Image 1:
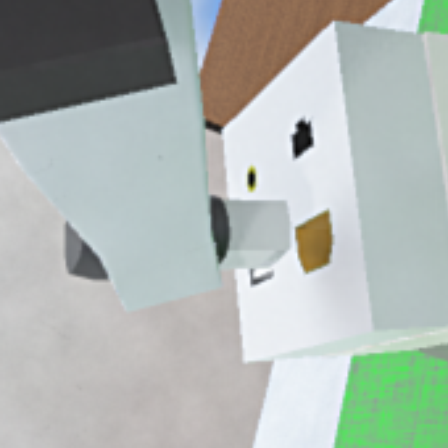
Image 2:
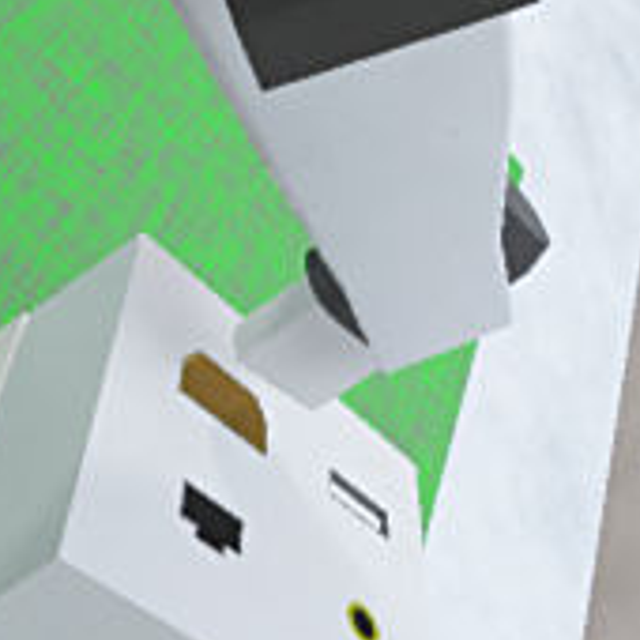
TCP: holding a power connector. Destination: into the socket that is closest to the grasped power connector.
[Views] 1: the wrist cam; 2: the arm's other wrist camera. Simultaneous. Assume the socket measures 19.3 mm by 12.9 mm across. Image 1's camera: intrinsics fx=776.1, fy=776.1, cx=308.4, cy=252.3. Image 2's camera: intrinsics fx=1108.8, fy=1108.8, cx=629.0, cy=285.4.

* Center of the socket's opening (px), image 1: (314, 243)
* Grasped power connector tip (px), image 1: (276, 237)
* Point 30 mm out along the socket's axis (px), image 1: (207, 244)
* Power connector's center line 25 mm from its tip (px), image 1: (183, 237)
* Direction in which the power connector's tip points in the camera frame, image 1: [0.88, -0.01, 0.47]
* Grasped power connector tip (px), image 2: (271, 362)
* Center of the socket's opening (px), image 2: (226, 398)
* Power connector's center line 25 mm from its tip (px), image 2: (387, 284)
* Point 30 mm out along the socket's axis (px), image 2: (361, 306)
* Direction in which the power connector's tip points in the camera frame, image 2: [-0.83, 0.54, 0.15]
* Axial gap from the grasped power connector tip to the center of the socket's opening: 12 mm
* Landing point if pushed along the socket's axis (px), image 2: (219, 398)
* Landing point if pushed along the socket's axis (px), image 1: (316, 237)
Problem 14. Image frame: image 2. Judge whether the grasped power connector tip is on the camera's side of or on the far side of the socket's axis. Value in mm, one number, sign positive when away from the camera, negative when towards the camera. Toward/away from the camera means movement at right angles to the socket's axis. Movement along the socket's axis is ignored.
-2
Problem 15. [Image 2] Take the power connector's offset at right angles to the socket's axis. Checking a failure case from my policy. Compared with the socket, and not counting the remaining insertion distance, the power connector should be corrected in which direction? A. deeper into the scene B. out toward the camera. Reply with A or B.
A
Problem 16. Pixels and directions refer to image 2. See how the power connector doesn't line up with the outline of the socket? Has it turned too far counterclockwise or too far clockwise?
counterclockwise
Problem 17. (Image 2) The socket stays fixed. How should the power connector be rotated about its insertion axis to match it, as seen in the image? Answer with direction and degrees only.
clockwise 9.6 degrees
